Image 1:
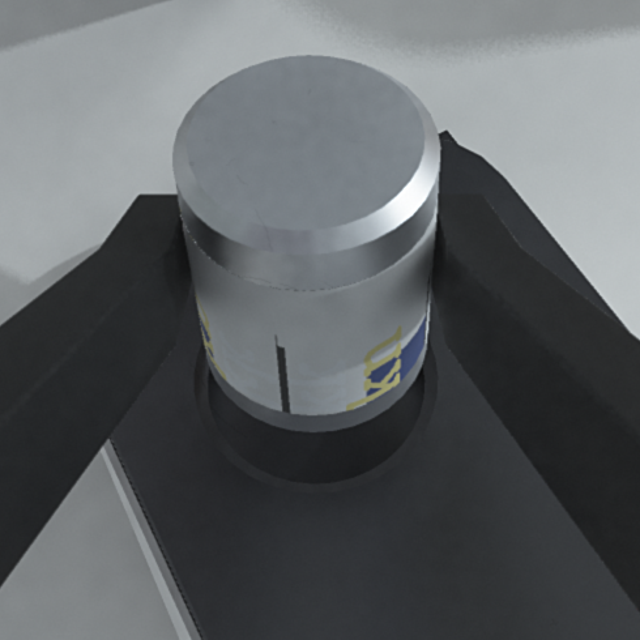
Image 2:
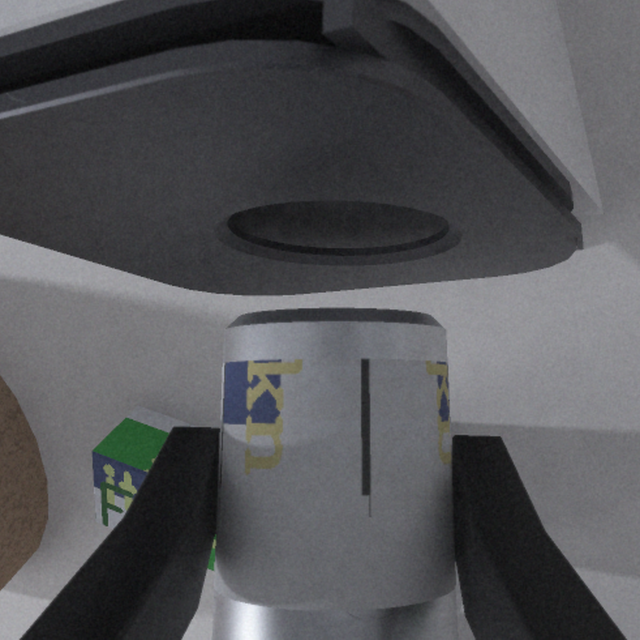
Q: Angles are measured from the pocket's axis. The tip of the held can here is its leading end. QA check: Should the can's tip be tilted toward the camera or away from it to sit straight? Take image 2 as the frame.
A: The tip should be tilted 4° away from the camera.

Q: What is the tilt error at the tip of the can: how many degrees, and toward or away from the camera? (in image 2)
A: 4° toward the camera

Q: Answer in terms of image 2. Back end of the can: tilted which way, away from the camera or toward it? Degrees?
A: Away from the camera, 4°
